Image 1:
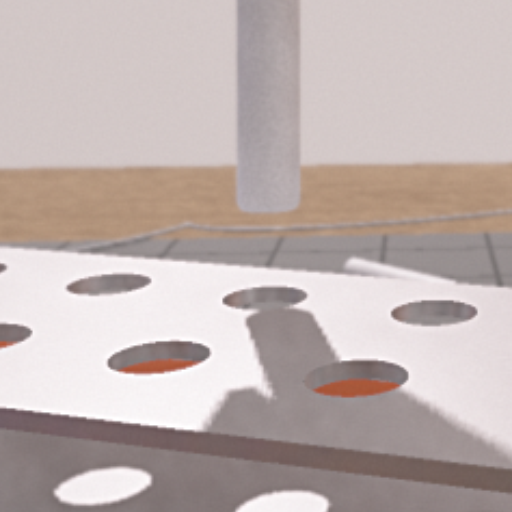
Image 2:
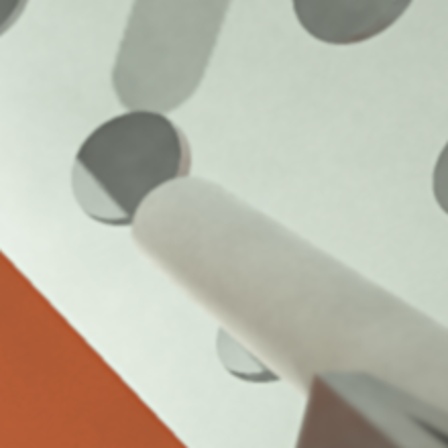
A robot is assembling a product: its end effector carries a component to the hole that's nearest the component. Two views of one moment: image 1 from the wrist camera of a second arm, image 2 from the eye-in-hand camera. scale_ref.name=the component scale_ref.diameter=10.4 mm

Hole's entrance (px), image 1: [265, 297]
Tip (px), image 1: [268, 207]
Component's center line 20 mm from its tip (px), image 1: [268, 90]
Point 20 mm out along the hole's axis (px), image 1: [264, 180]
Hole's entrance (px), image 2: [130, 170]
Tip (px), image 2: [177, 220]
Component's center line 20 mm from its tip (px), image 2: [275, 293]
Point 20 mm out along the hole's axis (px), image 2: [210, 225]
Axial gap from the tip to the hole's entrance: 15 mm
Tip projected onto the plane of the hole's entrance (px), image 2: [121, 179]
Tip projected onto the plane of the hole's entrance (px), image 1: [269, 295]
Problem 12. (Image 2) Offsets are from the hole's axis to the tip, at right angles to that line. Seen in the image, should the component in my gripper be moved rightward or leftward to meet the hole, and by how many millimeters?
Rightward, 1 mm
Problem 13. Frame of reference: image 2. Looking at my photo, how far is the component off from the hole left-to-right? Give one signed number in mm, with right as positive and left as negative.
-1 mm
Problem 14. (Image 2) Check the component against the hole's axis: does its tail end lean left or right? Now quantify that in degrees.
0°
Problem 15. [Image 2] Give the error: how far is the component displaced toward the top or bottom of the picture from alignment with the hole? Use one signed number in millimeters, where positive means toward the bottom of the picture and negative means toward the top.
+1 mm
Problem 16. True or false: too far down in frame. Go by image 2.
True
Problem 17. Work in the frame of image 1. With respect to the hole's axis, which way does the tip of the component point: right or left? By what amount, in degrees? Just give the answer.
0°
